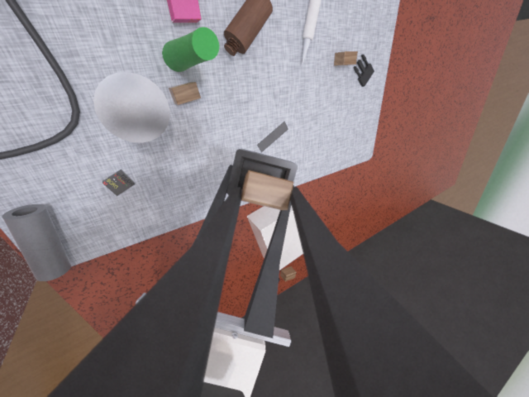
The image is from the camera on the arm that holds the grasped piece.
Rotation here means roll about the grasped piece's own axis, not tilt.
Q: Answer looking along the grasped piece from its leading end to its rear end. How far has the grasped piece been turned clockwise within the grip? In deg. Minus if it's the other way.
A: -13
